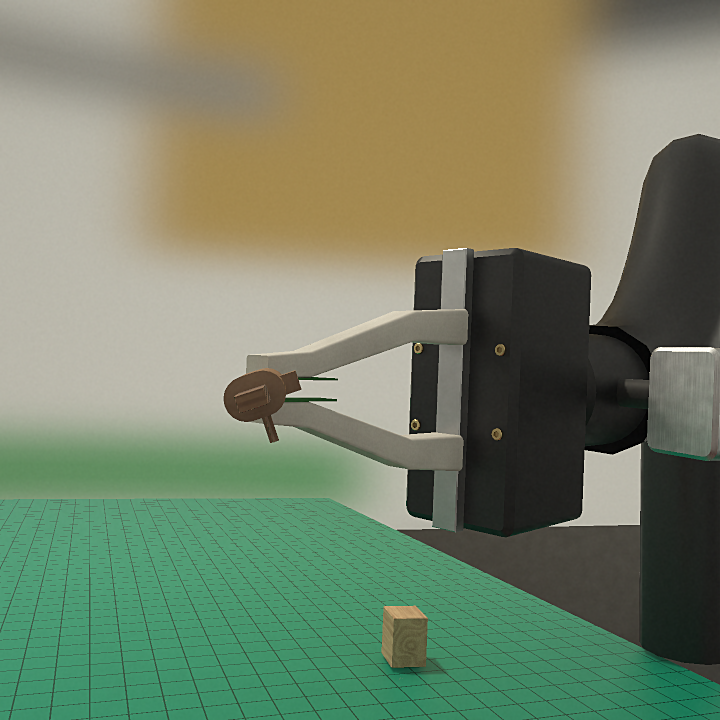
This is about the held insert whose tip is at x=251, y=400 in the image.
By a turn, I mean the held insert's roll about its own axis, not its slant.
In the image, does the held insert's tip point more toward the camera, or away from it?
toward

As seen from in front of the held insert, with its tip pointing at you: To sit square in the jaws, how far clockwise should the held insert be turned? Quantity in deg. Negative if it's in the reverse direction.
+20
